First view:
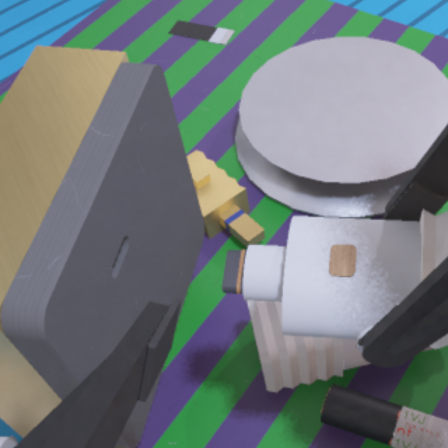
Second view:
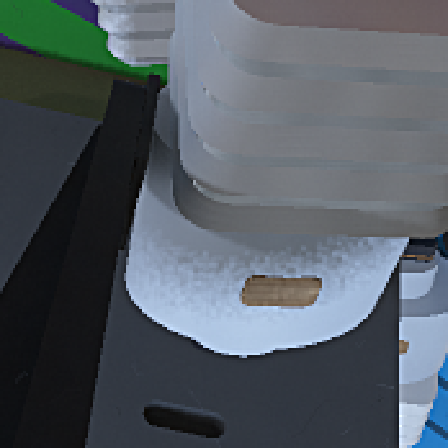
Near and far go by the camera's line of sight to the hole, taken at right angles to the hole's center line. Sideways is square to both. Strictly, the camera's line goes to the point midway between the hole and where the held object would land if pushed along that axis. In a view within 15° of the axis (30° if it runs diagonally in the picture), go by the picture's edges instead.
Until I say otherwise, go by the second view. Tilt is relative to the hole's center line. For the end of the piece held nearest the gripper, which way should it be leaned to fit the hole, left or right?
right
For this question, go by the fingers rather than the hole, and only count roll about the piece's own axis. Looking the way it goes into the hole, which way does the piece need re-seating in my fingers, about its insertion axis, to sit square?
Clockwise
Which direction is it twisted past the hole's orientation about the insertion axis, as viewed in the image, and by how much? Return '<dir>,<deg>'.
counterclockwise,10
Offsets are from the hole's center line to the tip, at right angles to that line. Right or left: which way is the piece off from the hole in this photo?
It's off to the right.
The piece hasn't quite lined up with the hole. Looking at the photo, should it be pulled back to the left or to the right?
It should be pulled back to the left.
